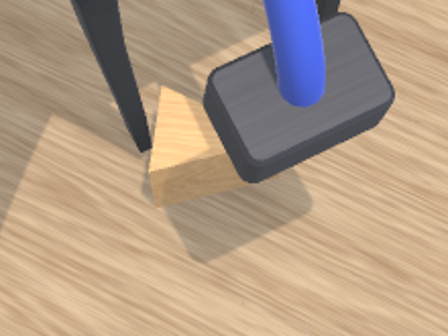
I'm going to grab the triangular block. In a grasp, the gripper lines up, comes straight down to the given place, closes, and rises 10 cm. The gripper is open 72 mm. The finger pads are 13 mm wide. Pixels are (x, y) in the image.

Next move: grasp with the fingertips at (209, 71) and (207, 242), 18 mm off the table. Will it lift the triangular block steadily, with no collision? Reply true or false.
true
